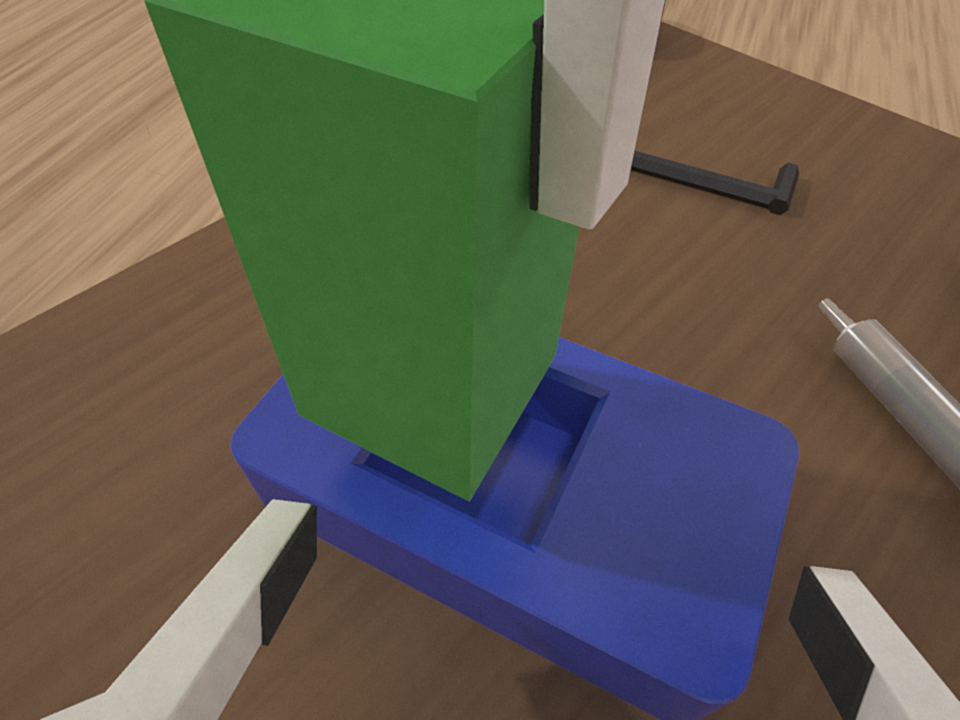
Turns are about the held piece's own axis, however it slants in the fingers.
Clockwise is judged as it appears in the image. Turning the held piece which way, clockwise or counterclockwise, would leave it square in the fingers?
clockwise

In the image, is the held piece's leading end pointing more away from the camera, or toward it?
away
